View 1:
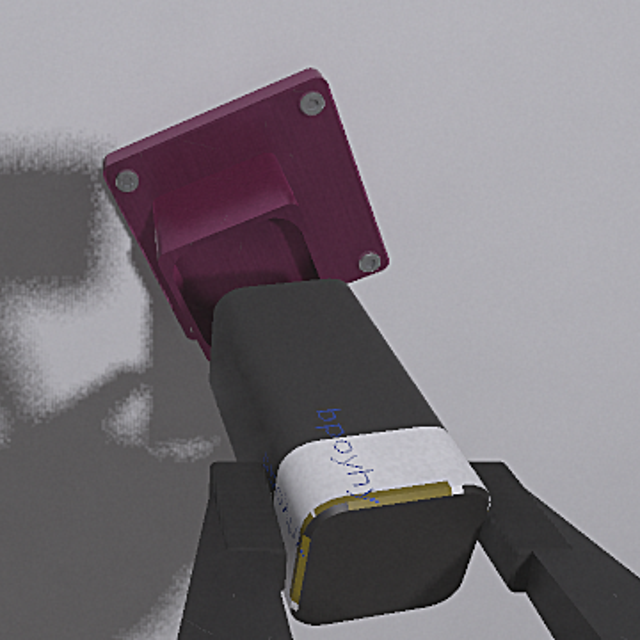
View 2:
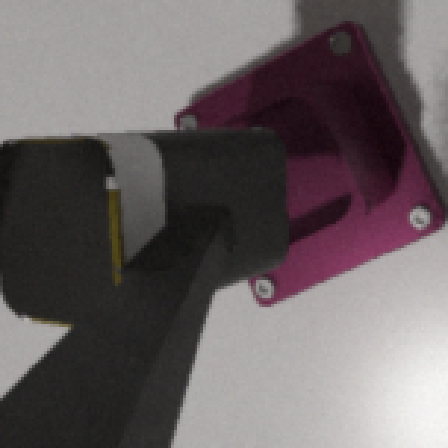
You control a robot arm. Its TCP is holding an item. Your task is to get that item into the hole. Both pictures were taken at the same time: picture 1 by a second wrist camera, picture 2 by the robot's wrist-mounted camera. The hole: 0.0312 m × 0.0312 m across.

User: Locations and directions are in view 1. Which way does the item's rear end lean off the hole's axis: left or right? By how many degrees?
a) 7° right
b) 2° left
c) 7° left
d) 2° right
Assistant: a
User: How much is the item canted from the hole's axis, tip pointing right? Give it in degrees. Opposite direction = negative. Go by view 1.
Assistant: -7
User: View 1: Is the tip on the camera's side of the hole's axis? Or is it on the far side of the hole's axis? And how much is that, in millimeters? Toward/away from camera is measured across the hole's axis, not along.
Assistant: camera's side, 0.6 mm
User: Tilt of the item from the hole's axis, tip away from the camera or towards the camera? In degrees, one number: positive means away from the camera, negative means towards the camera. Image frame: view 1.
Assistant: -6
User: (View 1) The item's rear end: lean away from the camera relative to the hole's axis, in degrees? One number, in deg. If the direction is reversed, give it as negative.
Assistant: 6
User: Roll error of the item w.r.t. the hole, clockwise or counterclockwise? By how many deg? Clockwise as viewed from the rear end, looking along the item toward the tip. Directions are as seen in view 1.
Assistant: clockwise, 24°
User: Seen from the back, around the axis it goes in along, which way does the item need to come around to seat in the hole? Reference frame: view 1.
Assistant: Counterclockwise
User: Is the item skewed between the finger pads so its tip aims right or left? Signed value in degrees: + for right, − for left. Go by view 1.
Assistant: -10
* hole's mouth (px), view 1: (251, 287)
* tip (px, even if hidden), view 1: (278, 337)
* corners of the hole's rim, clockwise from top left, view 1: (163, 260), (292, 209), (334, 314), (213, 358)
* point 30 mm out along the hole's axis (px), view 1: (274, 369)
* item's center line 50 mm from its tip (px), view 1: (381, 544)
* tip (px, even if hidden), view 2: (229, 198)
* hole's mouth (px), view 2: (276, 177)
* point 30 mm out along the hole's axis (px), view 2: (221, 199)
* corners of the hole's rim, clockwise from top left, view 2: (197, 144), (304, 87), (361, 211), (252, 262)
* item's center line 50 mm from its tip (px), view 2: (61, 231)
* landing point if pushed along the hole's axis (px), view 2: (267, 182)
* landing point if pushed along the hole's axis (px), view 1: (261, 282)
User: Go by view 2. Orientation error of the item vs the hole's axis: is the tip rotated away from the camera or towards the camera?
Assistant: towards
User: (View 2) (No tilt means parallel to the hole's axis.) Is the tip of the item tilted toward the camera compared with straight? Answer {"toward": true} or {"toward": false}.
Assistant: {"toward": true}
